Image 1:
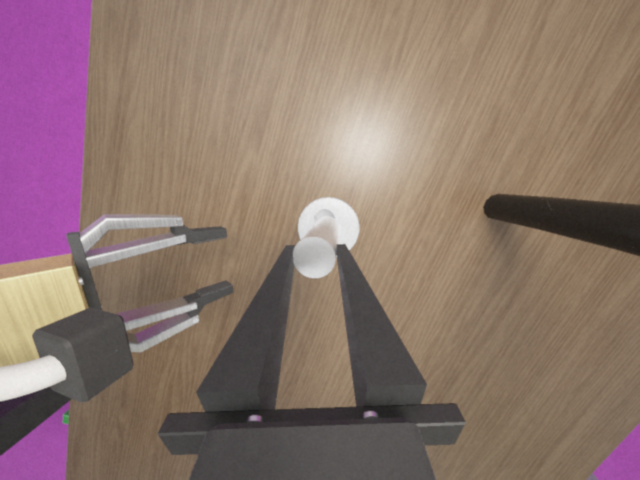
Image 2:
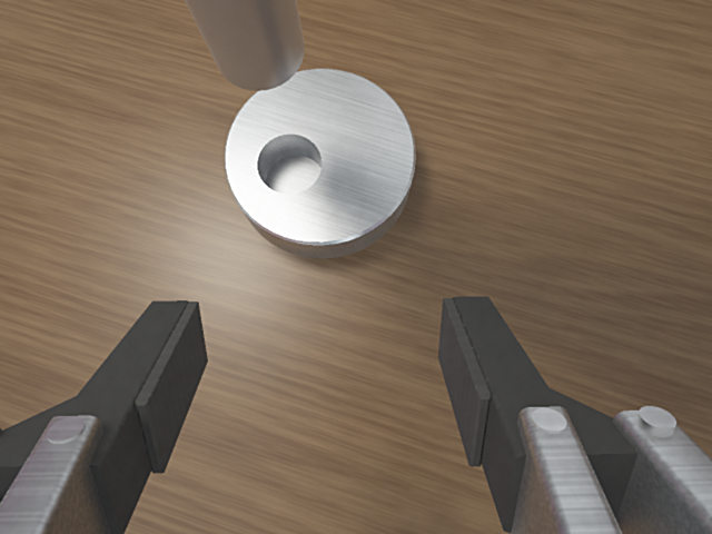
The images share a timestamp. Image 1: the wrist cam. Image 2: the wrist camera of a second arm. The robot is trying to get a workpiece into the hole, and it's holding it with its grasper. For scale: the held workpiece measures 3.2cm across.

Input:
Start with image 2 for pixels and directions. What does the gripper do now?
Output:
Swing the workpiece's rear end 3° further from the camera, pivoting on its leading end. Shift the workpiece 2.0 mm to the left and 6.7 mm nearer to the camera. Then slide it straight in.
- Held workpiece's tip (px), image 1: [327, 229]
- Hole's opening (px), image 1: [324, 219]
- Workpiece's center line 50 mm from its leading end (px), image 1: [322, 239]
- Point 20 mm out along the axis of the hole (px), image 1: [323, 221]
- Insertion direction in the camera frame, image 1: [0.05, -0.24, 0.97]
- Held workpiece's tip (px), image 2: [259, 49]
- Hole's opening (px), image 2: [289, 163]
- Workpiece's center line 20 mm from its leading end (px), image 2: [246, 11]
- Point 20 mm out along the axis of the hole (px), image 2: [283, 144]
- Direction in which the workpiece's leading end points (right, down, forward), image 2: [0.01, 0.17, 0.98]
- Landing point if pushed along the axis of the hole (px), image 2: [289, 150]
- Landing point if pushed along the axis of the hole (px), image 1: [329, 219]
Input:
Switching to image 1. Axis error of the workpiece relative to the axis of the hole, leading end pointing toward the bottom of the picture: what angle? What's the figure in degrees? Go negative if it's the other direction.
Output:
0
